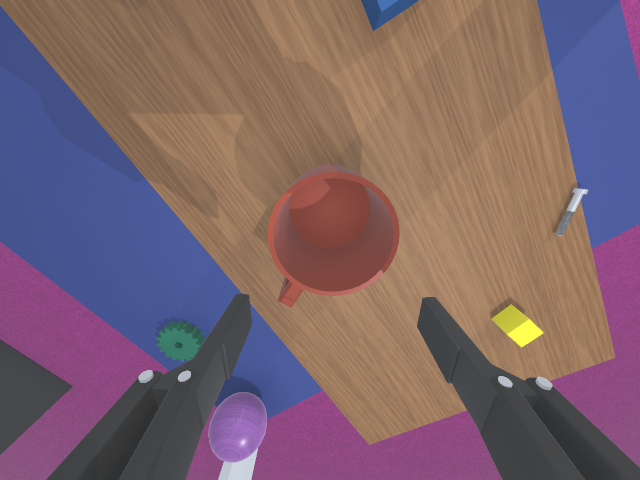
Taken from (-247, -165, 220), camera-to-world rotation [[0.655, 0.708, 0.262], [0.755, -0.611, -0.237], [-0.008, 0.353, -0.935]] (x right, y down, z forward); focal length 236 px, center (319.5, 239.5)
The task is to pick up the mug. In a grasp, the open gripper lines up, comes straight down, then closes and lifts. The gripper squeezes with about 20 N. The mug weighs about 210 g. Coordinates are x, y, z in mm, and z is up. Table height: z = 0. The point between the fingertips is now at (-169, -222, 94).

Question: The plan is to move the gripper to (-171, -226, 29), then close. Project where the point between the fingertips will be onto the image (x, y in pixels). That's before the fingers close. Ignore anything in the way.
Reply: (325, 266)

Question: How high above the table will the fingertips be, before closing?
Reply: 29 mm

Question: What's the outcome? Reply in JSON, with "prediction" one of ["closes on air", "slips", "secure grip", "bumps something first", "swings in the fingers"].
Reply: {"prediction": "secure grip"}

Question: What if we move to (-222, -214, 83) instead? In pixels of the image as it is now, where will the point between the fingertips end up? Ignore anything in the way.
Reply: (289, 239)

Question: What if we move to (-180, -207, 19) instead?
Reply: (334, 242)

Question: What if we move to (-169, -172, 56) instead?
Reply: (383, 241)

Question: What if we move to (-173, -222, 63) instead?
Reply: (329, 281)
